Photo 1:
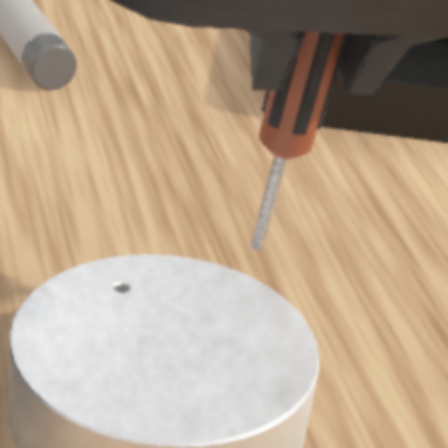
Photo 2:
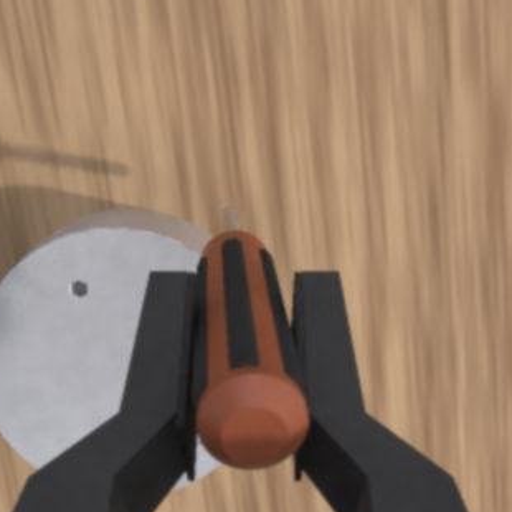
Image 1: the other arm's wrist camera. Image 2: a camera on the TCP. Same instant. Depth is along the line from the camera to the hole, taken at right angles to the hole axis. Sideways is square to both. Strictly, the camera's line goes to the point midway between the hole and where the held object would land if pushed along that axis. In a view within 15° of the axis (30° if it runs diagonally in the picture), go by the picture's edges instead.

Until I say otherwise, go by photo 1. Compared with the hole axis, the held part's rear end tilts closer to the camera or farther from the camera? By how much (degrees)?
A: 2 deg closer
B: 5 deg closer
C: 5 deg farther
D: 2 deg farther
B
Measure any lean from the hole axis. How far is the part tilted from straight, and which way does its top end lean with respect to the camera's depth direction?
5 degrees, top end toward the camera
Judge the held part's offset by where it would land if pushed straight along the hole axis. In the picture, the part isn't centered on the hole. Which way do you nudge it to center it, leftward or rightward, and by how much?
Leftward, 35.6 mm
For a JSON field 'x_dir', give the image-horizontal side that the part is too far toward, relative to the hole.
right
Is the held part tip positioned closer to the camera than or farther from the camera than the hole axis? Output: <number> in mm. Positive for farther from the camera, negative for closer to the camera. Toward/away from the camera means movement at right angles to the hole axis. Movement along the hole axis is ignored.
26.9
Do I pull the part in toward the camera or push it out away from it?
Pull it in toward the camera, 26.9 mm.
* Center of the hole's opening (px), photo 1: x=121, y=287
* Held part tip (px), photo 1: x=256, y=246
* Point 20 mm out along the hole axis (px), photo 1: x=126, y=223
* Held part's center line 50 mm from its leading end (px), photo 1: x=298, y=94
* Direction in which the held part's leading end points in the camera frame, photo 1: [-0.16, 0.72, 0.68]
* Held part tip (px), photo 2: x=229, y=212
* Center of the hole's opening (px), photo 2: x=78, y=289
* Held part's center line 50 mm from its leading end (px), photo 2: x=238, y=290
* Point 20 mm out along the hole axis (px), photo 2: x=57, y=315
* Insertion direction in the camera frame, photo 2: [0.00, -0.25, 0.97]
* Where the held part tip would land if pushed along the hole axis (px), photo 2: x=229, y=212
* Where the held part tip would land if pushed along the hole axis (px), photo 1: x=256, y=247
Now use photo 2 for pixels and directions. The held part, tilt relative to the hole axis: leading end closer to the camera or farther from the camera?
Closer
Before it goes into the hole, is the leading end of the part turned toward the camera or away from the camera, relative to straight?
toward
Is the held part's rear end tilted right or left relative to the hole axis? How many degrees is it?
Right, 6 deg
